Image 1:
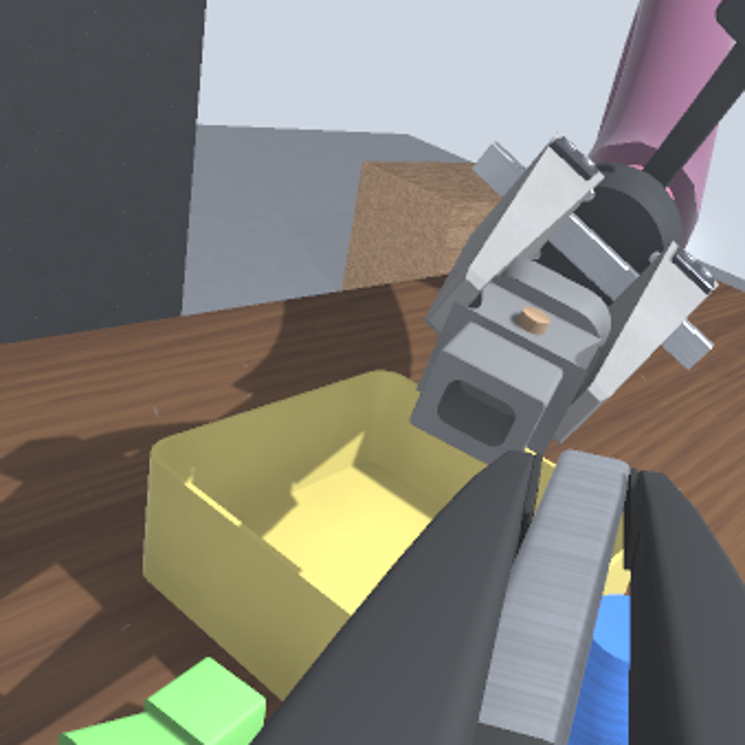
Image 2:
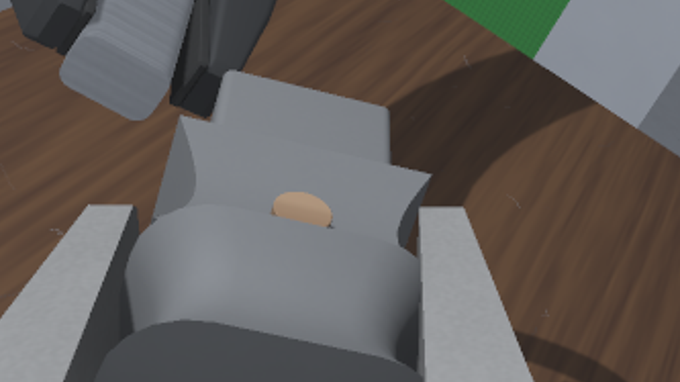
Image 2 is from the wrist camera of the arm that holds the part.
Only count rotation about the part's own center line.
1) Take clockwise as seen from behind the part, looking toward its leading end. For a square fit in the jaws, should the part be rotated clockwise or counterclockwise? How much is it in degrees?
counterclockwise, 16°
